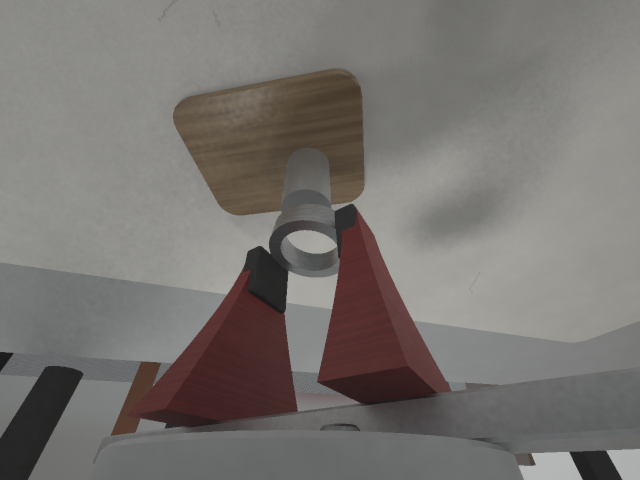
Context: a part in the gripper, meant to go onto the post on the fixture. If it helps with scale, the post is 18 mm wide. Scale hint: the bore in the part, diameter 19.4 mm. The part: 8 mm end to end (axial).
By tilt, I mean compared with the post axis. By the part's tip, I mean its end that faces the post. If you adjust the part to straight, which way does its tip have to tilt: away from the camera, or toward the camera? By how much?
Toward the camera, 2.6 degrees

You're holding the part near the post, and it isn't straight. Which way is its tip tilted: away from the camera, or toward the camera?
away

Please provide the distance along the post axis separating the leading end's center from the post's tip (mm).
8.4 mm

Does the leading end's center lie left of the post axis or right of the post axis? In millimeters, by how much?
right, 2.7 mm

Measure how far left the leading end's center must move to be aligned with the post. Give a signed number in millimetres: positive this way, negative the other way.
2.7

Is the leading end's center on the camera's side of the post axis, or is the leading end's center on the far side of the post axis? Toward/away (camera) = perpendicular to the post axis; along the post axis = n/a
far side

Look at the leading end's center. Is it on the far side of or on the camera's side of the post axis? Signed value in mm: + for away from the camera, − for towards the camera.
4.0

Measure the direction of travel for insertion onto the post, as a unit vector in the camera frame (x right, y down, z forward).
[0.02, -0.75, 0.66]

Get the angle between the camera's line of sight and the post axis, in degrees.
41.7 degrees

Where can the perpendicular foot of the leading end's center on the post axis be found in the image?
(305, 226)

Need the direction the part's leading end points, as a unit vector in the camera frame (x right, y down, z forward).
[0.15, -0.71, 0.69]

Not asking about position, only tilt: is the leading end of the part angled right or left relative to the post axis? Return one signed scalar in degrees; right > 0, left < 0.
7.2

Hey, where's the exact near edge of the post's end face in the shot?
(306, 189)

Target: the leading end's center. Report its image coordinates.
(313, 234)

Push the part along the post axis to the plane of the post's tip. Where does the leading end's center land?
(313, 218)

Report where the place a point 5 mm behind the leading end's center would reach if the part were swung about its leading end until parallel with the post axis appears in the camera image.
(312, 245)

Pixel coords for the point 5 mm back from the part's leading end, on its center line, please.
(311, 245)

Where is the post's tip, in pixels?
(306, 209)

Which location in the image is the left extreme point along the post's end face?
(281, 209)

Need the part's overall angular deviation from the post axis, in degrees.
7.6 degrees
